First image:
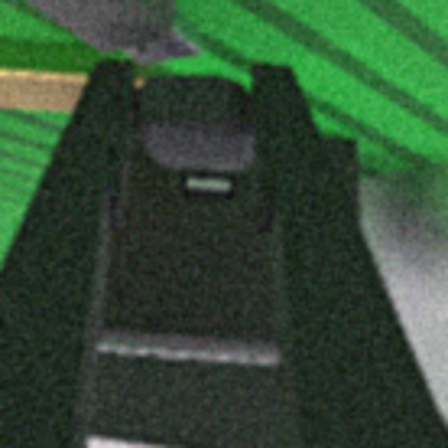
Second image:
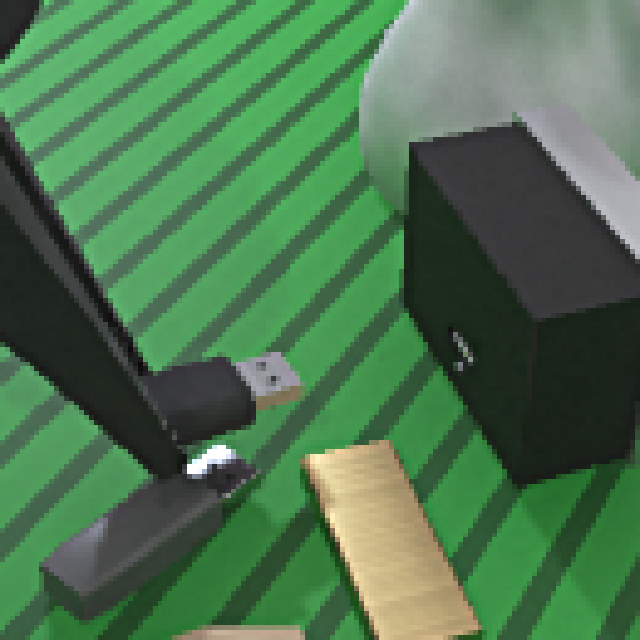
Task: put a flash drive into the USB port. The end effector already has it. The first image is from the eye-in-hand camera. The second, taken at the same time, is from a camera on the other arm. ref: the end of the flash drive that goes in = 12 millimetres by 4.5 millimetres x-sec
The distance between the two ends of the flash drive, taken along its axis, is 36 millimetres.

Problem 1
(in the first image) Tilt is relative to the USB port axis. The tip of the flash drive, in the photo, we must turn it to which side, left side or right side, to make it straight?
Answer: left
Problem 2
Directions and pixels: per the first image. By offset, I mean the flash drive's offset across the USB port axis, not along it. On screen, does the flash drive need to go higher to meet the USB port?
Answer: Yes
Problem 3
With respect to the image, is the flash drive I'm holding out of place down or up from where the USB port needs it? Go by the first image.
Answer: down
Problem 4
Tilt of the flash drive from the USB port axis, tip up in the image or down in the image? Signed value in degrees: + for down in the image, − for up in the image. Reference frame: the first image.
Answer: -3
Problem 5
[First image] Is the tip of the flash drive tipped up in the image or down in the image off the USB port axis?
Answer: Up
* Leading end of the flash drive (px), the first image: [213, 155]
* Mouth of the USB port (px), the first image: [208, 187]
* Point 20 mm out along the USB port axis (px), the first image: [211, 163]
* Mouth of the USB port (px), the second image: [460, 347]
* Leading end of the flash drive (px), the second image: [290, 374]
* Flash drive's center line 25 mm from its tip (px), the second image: [180, 405]
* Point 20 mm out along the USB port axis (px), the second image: [375, 367]
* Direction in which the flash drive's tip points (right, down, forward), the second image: [0.86, -0.23, 0.46]
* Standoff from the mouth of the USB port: 39.4 mm
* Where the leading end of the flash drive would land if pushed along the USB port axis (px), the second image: [461, 334]
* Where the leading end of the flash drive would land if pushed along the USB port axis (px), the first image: [207, 204]
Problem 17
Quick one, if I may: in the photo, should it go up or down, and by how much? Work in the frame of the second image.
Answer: Down, 2.7 mm
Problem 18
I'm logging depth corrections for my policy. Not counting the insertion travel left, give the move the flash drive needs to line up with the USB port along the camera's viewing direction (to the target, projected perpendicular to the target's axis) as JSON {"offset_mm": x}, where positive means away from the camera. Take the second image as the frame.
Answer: {"offset_mm": 2.7}
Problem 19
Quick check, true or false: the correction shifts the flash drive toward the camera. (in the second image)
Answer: False
